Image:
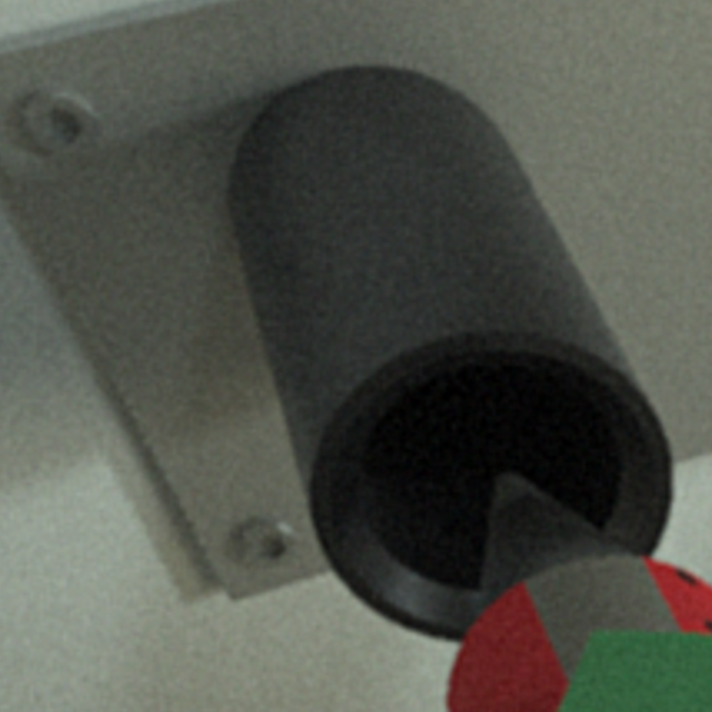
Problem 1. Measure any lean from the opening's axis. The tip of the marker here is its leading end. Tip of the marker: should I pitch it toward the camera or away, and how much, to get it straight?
Toward, 2°
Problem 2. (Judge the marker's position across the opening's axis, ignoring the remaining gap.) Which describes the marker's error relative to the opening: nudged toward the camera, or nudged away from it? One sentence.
It's nudged toward the camera.
